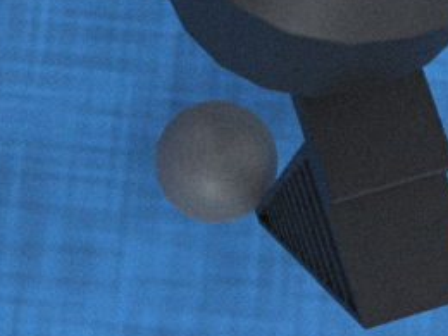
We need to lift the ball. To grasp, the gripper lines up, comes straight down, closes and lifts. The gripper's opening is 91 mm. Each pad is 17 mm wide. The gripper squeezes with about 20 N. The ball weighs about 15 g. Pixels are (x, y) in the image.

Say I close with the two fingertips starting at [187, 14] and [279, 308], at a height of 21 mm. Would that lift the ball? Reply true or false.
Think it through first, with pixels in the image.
Way in: clear.
The fingers overlap it by 16 mm from their tips.
Width at the pads: 35 mm
Once gripped, the pads press on it about 10° from head-on.
Weight: about 15 g
Center of mass: [215, 161], 4 mm horizontally from the middle of where it's gripped
The pads can hold that.
Answer: true
